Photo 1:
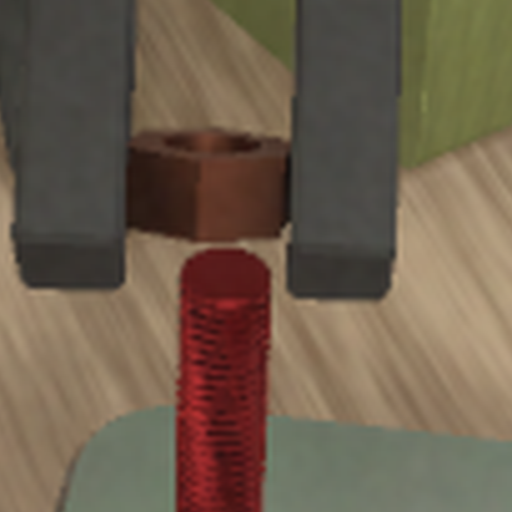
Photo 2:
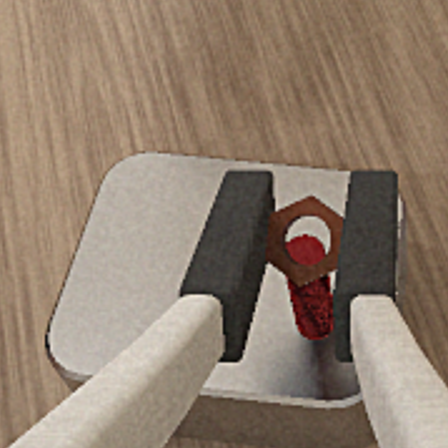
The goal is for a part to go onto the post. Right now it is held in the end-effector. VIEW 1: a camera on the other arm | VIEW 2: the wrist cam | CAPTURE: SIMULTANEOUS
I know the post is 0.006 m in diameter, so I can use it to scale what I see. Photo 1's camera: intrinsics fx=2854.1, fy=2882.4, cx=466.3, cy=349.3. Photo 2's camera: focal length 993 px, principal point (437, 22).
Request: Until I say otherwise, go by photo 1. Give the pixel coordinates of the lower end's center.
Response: (208, 225)
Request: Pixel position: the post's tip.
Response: (225, 273)
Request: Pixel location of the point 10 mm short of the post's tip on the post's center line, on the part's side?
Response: (229, 145)
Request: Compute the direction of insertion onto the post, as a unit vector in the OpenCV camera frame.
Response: [-0.08, 0.75, 0.66]
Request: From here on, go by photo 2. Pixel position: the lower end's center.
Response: (310, 240)
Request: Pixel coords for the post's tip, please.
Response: (303, 253)
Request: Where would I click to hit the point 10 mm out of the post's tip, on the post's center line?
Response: (296, 216)
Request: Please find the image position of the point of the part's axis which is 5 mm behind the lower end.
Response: (305, 240)
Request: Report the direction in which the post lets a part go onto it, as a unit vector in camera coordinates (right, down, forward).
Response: [-0.02, 0.64, 0.77]
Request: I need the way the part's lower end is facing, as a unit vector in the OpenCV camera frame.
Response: [-0.01, 0.22, 0.98]
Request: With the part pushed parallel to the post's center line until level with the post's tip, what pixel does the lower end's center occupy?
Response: (312, 253)
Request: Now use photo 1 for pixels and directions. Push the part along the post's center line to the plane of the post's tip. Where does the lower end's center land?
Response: (207, 272)
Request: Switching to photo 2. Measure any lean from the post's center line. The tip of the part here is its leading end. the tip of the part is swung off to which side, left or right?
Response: right
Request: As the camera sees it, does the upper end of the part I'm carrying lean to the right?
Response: No
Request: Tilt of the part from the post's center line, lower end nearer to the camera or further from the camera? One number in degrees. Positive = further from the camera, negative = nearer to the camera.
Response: +26
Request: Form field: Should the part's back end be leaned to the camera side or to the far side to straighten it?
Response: The back end should be leaned 26° to the far side.
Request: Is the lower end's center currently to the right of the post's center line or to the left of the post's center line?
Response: right
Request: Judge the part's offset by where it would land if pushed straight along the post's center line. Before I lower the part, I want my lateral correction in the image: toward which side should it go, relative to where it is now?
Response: The left.
